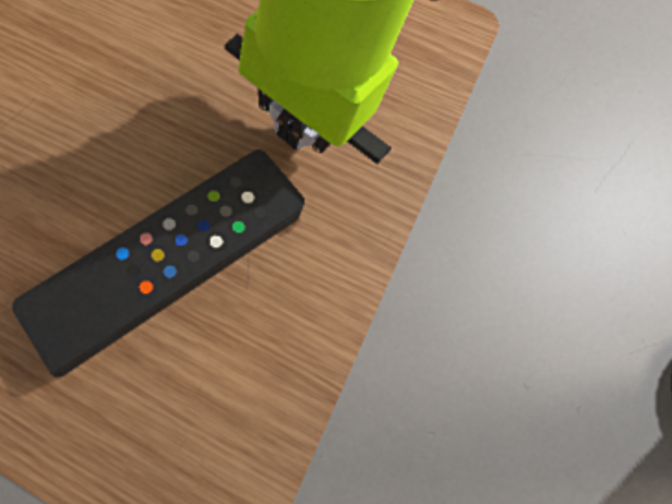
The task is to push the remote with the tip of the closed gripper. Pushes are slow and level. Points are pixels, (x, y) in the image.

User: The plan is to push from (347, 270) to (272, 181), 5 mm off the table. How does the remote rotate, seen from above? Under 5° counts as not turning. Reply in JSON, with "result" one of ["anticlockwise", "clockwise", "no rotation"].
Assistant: {"result": "anticlockwise"}
